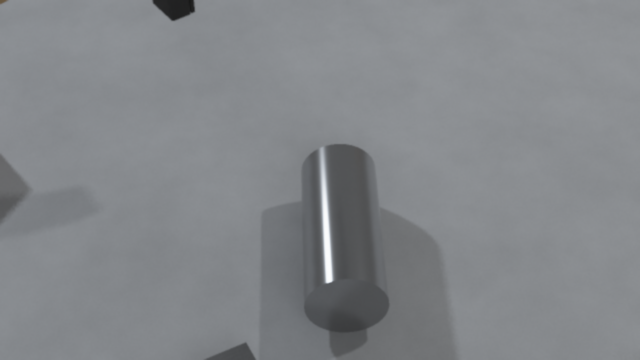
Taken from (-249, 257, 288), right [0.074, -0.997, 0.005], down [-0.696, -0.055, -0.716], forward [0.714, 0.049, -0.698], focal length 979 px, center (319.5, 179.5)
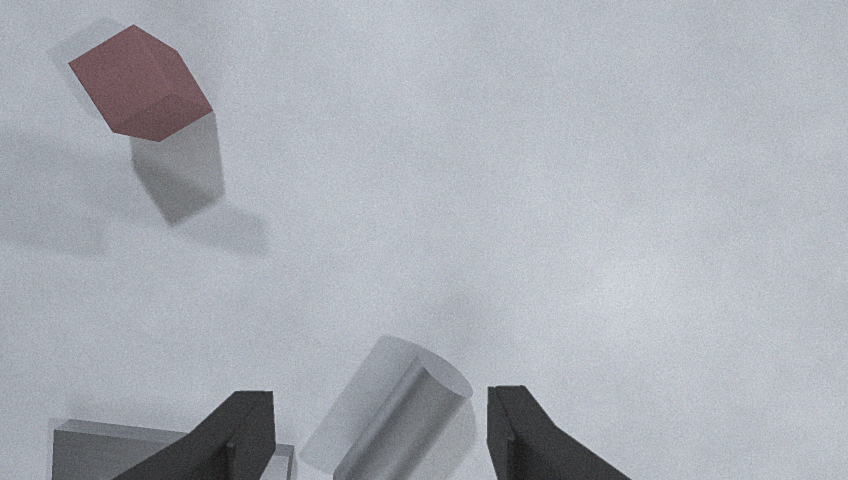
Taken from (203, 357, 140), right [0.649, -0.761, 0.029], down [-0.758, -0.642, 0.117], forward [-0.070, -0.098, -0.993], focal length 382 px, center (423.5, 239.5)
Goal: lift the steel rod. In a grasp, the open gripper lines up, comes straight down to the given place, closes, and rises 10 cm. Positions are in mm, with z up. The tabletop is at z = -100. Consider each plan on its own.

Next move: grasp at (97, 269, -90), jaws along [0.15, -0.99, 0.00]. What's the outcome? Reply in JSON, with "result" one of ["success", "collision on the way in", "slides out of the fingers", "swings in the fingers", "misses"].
{"result": "success"}

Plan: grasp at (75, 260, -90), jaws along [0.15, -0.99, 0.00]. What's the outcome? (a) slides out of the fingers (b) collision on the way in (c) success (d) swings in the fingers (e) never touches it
c

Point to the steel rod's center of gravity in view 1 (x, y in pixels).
(342, 234)
